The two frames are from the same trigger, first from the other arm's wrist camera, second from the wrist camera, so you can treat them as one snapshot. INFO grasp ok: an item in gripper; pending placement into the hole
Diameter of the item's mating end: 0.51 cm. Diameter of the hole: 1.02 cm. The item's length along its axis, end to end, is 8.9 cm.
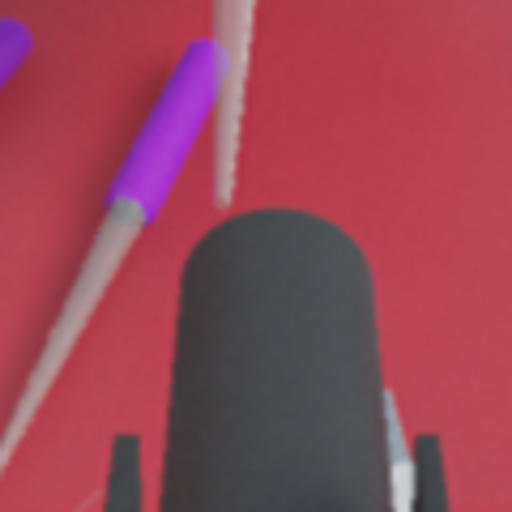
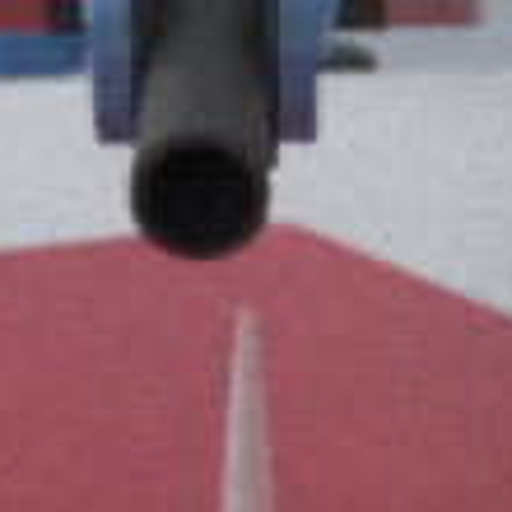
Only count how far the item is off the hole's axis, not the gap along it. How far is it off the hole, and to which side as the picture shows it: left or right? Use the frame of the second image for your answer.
4.3 mm to the right
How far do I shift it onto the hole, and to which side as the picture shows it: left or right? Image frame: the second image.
4.3 mm to the left
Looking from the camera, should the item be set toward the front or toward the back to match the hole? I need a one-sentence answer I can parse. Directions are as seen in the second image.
It should be set toward the front.
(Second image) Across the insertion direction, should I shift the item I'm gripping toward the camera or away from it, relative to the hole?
I should shift it toward the camera.
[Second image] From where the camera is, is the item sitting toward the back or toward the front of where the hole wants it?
back
